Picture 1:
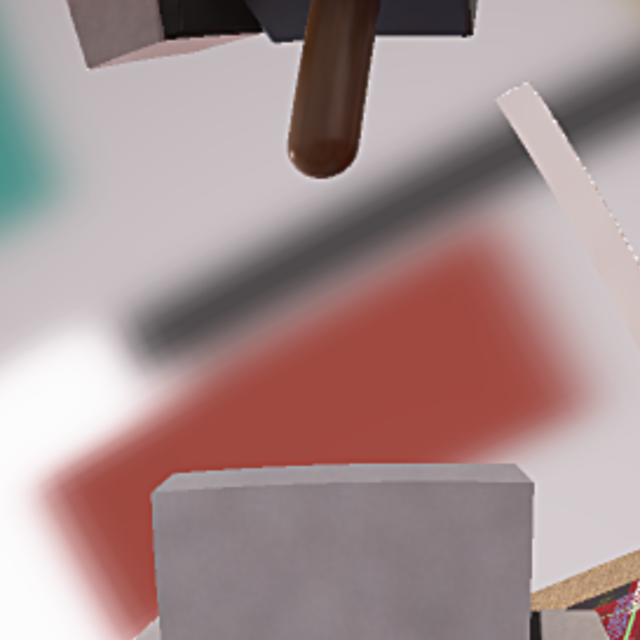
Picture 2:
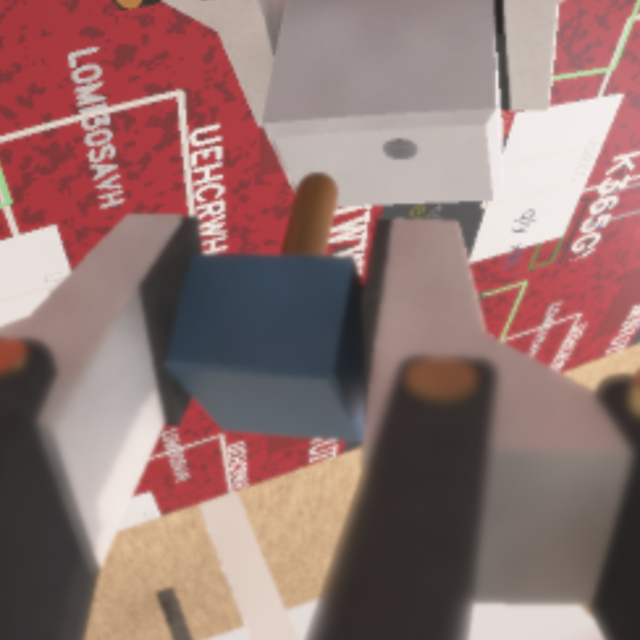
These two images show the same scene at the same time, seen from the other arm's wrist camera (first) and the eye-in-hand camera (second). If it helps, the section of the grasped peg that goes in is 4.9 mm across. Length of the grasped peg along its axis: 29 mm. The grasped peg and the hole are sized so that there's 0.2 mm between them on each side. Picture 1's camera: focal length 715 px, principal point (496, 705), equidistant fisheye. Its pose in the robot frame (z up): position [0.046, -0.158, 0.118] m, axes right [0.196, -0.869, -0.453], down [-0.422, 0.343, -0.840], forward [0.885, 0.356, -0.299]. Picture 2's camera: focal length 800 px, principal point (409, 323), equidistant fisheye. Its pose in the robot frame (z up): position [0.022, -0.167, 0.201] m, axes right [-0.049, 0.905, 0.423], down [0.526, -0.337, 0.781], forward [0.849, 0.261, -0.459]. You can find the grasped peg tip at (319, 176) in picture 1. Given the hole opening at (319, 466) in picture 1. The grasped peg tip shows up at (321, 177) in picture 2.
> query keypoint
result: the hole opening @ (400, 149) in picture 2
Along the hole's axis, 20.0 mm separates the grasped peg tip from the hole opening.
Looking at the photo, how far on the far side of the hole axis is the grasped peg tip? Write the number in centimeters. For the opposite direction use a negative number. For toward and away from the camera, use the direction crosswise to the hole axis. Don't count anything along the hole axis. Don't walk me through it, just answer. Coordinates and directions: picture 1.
-2.2
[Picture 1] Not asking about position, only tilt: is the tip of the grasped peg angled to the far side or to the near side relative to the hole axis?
Far side
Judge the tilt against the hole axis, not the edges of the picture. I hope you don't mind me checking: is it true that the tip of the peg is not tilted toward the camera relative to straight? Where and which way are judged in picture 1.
Yes
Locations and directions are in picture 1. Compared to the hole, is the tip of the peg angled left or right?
Left.
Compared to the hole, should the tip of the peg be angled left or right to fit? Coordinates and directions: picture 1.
Right.
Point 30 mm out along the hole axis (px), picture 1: (329, 176)
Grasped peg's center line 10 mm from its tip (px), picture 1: (336, 54)
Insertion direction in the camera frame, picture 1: [-0.02, 0.95, 0.31]
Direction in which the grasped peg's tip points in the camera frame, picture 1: [-0.09, 0.92, 0.38]
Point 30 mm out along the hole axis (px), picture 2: (389, 331)
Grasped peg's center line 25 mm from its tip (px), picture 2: (276, 371)
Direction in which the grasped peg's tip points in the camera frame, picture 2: [0.12, -0.87, 0.47]
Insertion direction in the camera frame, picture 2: [0.04, -0.91, 0.41]
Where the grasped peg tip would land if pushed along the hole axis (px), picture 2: (337, 53)
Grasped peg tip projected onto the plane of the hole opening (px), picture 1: (310, 460)
